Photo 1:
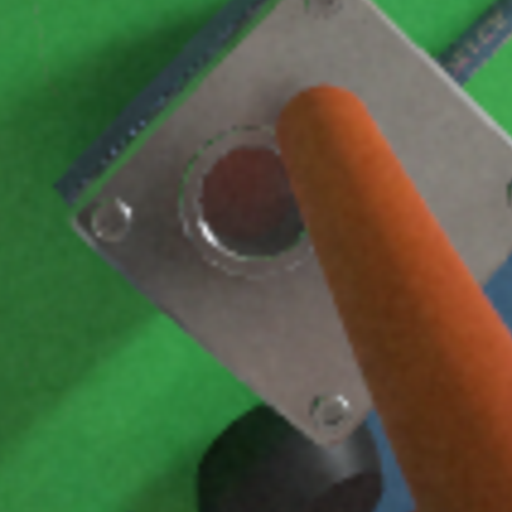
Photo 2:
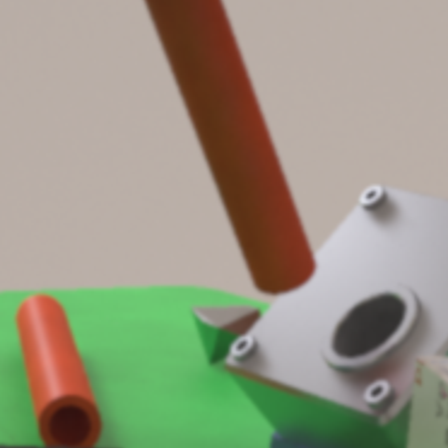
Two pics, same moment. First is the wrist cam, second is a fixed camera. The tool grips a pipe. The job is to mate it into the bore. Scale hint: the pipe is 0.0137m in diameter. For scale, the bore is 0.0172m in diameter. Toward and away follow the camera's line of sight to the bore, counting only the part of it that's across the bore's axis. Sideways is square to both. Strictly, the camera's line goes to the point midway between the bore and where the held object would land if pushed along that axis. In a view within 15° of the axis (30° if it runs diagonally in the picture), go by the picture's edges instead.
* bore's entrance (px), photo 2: [368, 325]
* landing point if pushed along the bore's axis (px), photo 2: [321, 319]
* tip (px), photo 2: [284, 272]
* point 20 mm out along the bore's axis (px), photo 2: [318, 258]

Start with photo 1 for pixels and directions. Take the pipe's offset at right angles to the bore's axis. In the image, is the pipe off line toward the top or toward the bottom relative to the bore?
Toward the top

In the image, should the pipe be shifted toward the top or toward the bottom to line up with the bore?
Toward the bottom
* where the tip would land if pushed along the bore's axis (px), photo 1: [308, 126]
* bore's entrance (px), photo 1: [255, 203]
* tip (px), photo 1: [323, 131]
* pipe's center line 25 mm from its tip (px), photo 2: [249, 177]
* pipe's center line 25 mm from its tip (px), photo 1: [355, 198]

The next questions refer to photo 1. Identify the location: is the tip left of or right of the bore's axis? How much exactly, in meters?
0.0081 m right

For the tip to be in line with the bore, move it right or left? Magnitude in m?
0.0081 m left
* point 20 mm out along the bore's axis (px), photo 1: [270, 220]

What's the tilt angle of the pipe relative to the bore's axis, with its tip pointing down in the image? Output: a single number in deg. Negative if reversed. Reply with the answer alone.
-15
